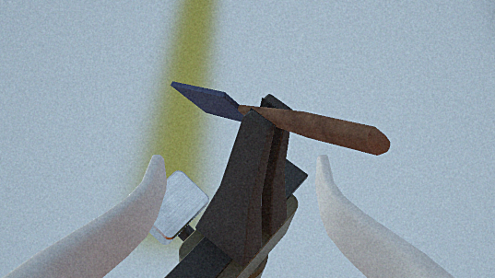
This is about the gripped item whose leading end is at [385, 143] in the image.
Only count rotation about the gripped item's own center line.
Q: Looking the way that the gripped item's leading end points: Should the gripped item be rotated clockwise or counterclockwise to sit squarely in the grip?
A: counterclockwise
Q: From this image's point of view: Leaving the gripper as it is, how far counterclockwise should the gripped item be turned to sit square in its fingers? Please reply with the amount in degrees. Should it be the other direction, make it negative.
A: -27
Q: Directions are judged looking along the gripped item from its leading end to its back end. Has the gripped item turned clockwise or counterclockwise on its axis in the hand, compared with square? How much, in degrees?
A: 27° counterclockwise
